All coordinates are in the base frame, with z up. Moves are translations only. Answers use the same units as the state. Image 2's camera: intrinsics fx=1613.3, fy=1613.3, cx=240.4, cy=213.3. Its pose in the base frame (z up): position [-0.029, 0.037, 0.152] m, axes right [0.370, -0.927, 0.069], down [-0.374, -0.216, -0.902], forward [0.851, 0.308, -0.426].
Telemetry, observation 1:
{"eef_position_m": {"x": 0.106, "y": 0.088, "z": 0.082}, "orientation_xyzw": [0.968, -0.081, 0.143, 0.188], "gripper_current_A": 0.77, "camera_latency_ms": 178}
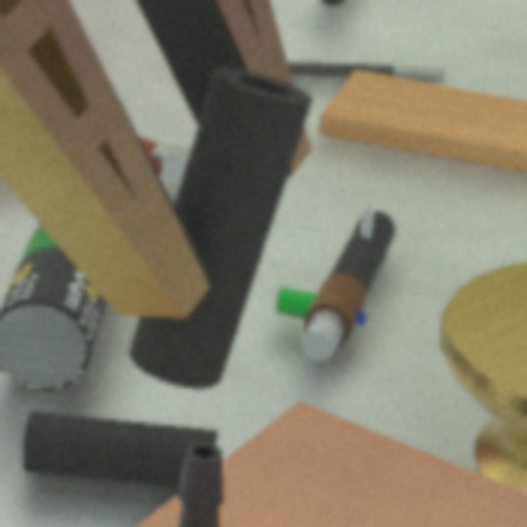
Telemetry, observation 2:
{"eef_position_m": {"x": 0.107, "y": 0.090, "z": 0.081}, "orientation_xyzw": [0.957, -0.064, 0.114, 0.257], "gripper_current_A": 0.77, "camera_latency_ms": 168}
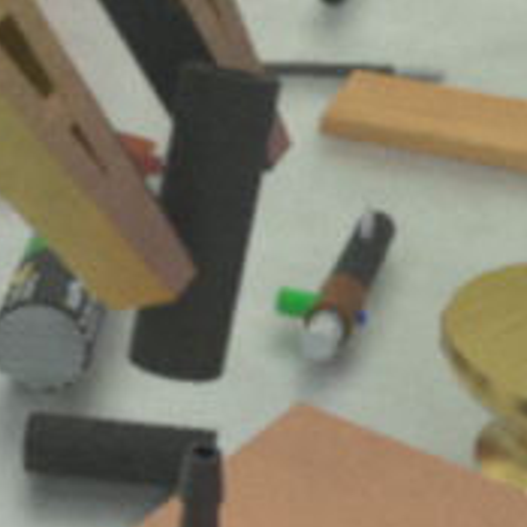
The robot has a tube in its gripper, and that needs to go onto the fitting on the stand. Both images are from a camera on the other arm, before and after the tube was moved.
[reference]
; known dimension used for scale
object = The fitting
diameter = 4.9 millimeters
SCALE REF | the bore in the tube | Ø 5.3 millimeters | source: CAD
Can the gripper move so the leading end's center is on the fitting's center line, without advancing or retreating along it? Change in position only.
{"x": 0.001, "y": -0.003, "z": 0.000}

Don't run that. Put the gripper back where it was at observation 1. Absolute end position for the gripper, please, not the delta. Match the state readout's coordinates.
{"x": 0.106, "y": 0.088, "z": 0.082}

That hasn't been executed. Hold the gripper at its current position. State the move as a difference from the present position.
{"x": 0.000, "y": 0.000, "z": 0.000}
